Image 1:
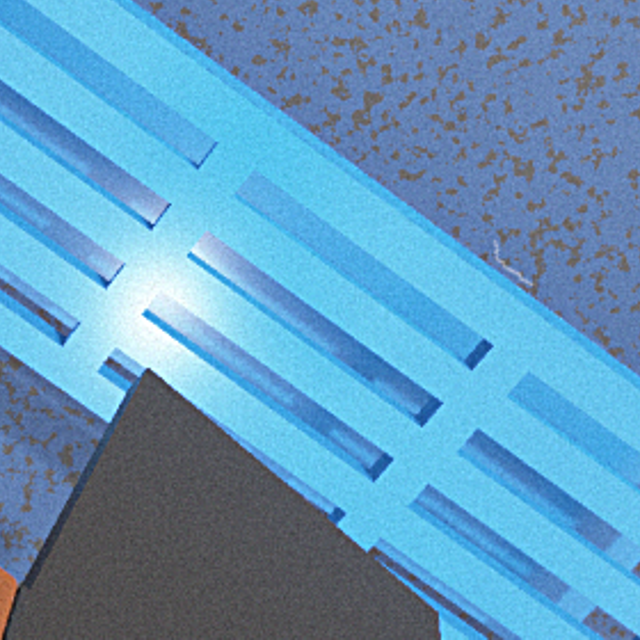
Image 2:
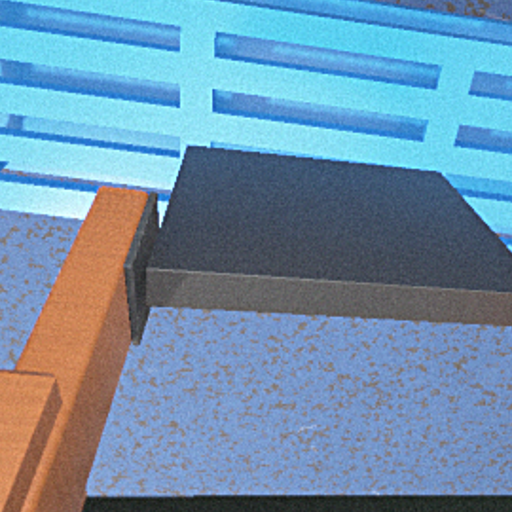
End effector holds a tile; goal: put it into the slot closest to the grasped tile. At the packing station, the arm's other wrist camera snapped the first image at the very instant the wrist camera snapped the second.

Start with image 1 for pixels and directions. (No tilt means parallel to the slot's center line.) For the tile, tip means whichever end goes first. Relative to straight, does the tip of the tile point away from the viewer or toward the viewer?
toward

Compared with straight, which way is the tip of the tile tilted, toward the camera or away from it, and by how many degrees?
Toward the camera, 3°

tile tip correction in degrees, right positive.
-12

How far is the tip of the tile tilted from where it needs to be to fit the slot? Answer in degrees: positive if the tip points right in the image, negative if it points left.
+12°

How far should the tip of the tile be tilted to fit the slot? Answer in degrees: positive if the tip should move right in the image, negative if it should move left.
-12°
